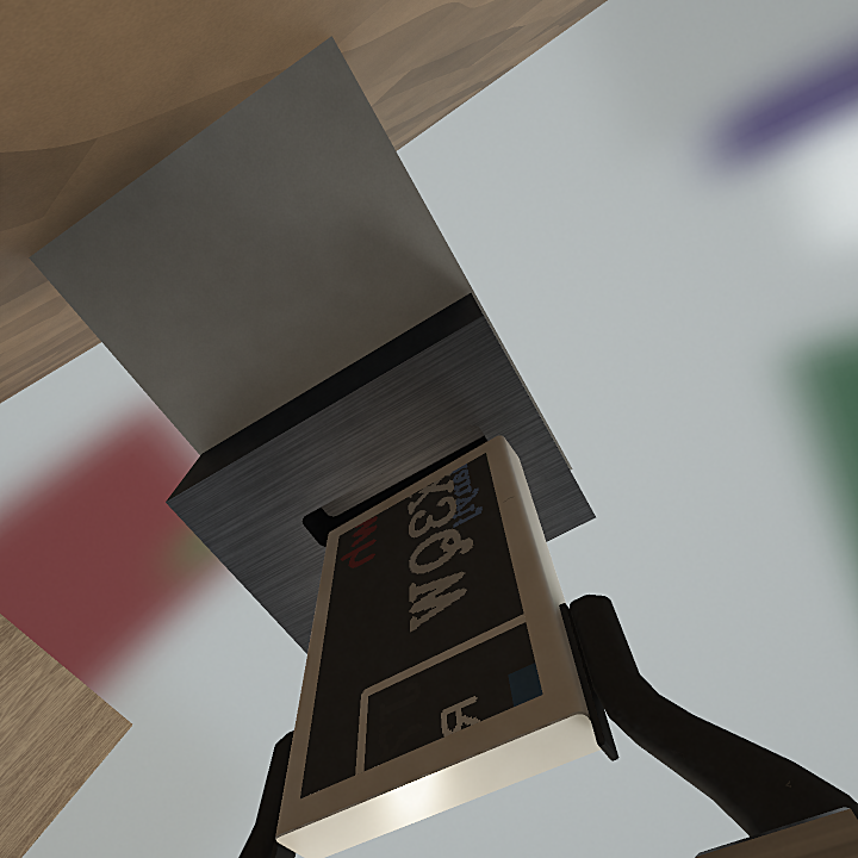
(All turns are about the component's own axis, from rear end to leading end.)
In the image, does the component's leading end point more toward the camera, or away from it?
Away

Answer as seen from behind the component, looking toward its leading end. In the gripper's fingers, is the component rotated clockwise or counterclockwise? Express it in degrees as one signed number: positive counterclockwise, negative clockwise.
0
